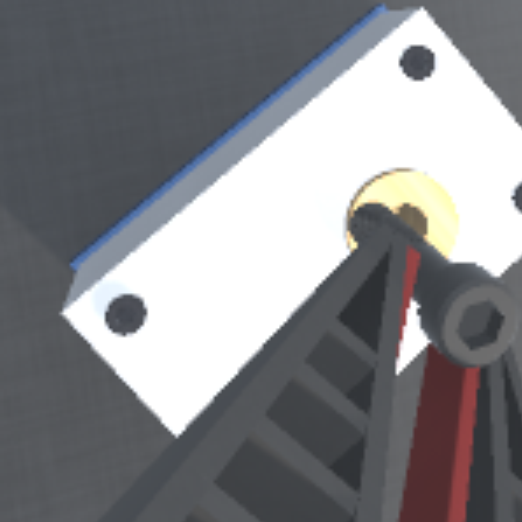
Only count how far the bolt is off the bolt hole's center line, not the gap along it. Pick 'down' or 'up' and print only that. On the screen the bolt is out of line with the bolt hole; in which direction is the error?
up
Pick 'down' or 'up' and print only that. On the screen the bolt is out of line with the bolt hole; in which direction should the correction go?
down
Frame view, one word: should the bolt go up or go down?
down
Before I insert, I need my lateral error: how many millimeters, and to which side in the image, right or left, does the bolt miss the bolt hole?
6.0 mm, left
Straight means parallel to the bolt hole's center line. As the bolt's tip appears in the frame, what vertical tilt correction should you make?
Tip tilted down
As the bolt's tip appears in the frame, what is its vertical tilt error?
Tip tilted up
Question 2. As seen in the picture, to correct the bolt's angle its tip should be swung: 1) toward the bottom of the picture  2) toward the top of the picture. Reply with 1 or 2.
1
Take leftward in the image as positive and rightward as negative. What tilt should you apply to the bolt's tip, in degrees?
-8.3°
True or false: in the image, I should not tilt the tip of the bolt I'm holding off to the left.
True
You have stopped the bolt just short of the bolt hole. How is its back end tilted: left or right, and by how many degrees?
Right, 8.3°
